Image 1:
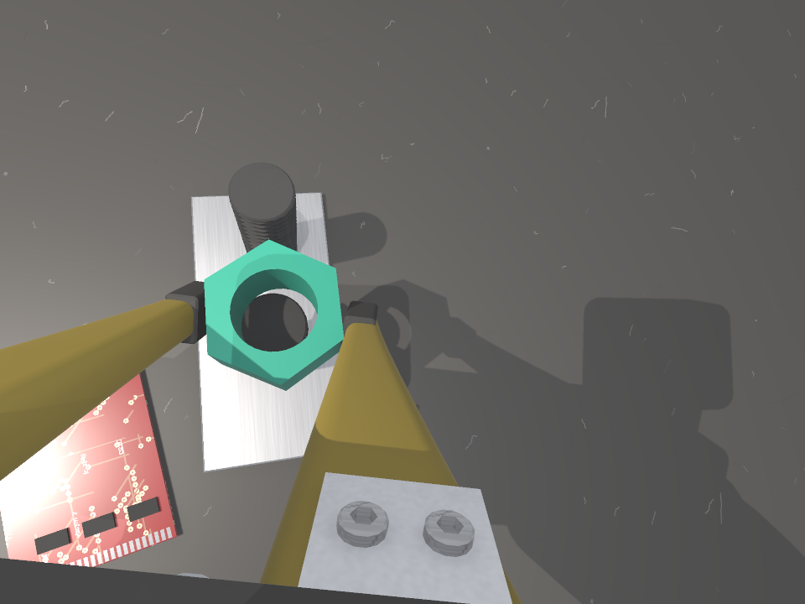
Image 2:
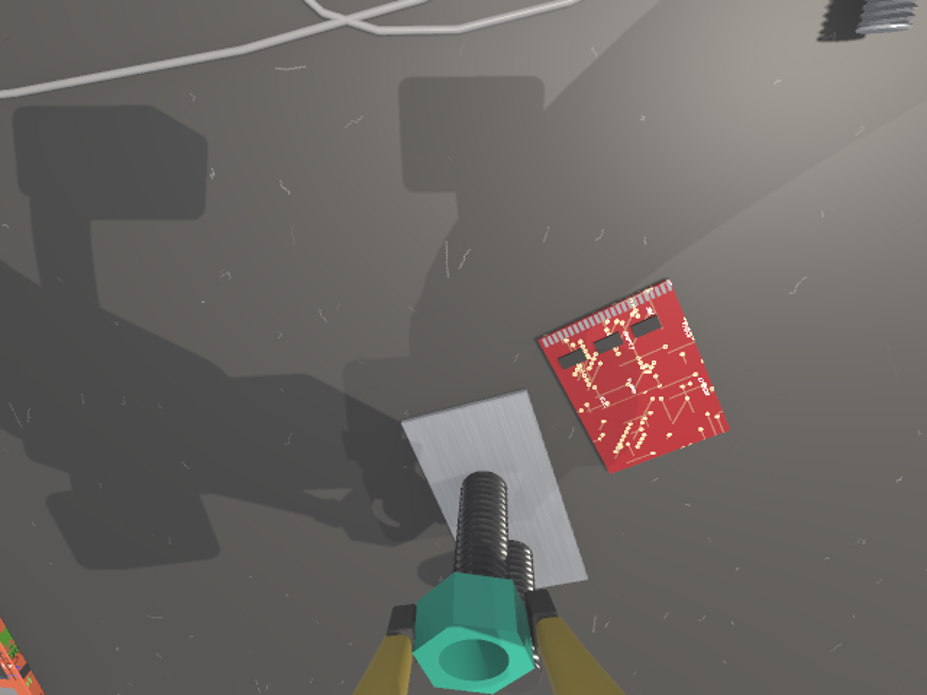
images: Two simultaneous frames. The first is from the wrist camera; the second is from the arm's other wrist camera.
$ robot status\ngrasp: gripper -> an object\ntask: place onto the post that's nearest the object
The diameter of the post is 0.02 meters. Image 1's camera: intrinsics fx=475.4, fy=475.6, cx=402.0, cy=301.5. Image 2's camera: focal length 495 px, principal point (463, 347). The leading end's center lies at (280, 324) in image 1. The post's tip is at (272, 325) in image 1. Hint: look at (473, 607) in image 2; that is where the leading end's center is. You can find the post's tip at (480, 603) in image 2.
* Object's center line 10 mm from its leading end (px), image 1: (277, 316)
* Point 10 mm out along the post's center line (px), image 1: (270, 319)
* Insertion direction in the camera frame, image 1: [-0.20, 0.23, 0.95]
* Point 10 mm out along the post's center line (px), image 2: (479, 632)
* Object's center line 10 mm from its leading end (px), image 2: (473, 637)
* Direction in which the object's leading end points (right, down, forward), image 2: [0.01, -0.46, 0.89]
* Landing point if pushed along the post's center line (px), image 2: (473, 604)
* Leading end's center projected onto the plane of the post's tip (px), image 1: (280, 325)
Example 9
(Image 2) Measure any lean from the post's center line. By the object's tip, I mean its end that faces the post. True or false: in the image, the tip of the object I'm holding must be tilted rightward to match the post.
True
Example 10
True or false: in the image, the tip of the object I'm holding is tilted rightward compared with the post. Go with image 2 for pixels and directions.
False
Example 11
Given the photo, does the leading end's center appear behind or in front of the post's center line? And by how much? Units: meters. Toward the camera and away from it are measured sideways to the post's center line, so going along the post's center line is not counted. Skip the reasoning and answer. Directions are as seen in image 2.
Behind, 0.0007 m
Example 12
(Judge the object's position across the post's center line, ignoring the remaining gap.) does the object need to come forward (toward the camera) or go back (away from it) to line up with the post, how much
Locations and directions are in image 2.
forward, 0.7 mm
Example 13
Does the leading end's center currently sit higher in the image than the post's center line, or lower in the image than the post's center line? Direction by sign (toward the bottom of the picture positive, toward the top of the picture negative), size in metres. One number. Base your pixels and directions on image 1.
-0.0002
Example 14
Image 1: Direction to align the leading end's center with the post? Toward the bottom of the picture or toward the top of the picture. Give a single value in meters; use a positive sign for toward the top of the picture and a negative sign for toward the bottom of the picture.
-0.0002
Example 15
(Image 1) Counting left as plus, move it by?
2.2 mm
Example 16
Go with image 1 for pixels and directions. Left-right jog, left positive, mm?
2.2 mm
